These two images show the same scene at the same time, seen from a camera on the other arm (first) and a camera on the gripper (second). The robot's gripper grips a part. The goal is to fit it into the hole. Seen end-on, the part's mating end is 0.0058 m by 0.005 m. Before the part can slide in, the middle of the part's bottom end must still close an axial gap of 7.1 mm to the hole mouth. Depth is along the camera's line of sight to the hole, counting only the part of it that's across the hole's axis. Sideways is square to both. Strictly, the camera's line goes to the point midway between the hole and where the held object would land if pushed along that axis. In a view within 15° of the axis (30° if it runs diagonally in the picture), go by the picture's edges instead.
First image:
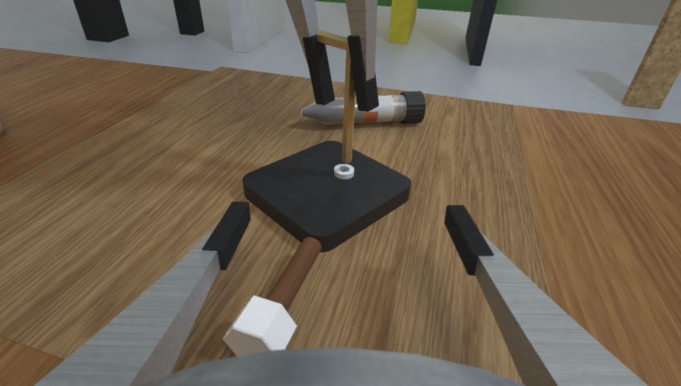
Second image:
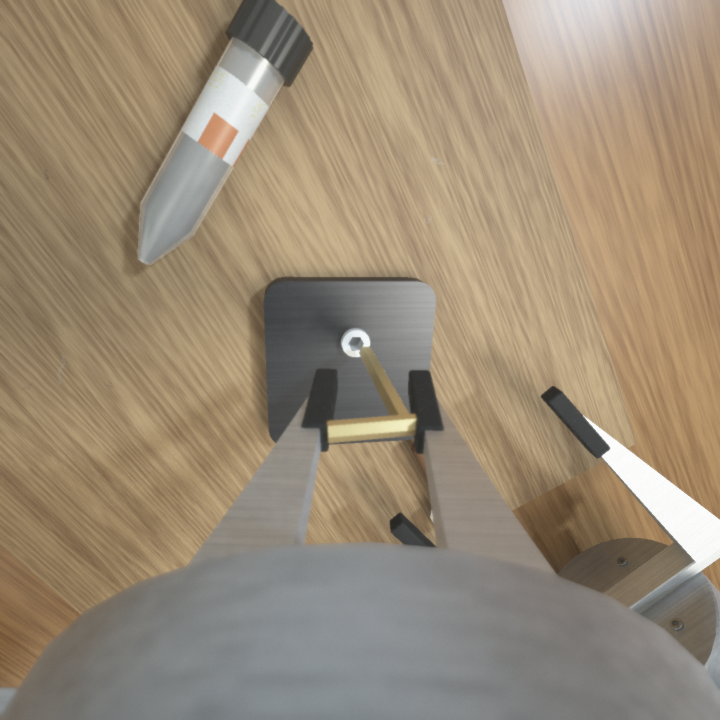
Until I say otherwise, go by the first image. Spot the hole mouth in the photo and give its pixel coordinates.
(344, 169)

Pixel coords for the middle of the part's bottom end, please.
(346, 160)

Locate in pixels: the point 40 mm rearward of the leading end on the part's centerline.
(350, 88)

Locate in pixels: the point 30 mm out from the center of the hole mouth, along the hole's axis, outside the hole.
(346, 119)

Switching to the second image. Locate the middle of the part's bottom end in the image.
(365, 352)

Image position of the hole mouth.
(356, 343)

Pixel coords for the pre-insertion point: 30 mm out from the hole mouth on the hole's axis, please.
(369, 371)

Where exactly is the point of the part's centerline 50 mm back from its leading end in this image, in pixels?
(396, 408)

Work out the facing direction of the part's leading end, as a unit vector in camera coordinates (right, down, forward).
[-0.17, -0.34, 0.92]

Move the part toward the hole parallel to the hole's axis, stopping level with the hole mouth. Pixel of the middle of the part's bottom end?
(362, 346)

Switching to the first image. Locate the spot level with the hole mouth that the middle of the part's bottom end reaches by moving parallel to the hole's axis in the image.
(346, 171)

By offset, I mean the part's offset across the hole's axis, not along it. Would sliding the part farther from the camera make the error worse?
No
